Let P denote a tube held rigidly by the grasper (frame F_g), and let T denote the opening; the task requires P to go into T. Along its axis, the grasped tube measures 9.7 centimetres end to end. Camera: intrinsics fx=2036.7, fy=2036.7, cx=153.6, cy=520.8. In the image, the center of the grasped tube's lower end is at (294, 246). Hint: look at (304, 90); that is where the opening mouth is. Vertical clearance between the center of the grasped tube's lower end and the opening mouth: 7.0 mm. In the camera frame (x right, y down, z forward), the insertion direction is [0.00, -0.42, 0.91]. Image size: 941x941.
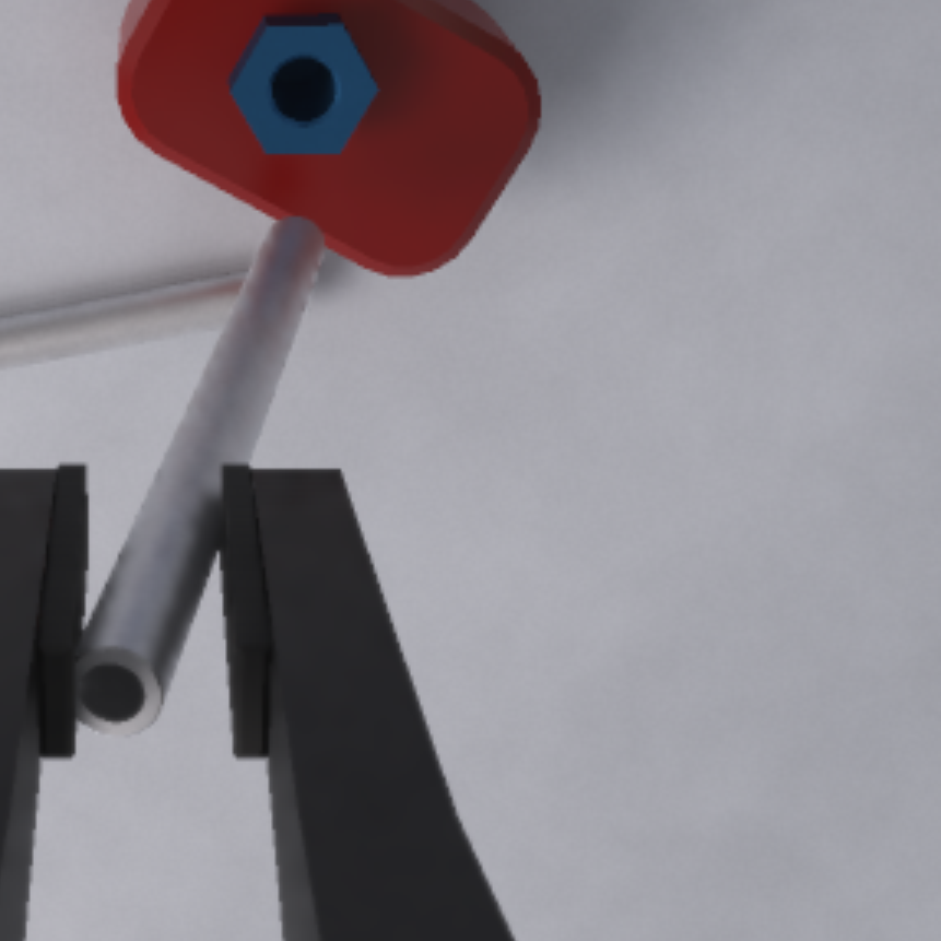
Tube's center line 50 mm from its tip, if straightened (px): (332, 423)
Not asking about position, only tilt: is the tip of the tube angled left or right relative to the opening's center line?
Right
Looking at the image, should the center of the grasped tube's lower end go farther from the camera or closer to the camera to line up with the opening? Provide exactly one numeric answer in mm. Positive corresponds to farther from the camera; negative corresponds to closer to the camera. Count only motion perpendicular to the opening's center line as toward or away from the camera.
-14.0
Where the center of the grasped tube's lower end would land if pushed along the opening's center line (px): (290, 227)
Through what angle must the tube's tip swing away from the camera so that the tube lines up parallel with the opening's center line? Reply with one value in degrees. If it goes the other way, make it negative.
-3
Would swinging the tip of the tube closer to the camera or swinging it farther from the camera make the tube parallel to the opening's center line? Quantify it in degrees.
Closer, 3°
